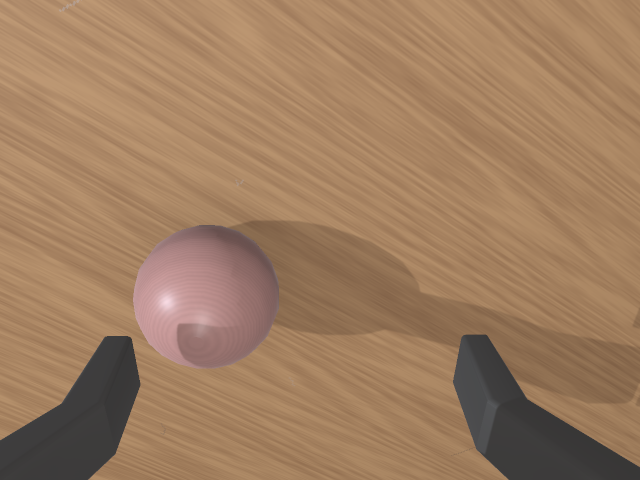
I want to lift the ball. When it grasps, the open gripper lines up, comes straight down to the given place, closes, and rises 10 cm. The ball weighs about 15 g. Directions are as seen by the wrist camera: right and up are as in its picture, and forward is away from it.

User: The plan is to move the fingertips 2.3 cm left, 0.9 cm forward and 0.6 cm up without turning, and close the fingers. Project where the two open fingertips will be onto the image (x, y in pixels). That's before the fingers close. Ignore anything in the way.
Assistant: (50, 328) and (349, 327)

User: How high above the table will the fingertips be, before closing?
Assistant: 3.3 cm

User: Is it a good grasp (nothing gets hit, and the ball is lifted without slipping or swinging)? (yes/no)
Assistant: no

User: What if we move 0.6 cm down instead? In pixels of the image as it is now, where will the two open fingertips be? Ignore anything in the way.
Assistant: (136, 388) and (456, 385)
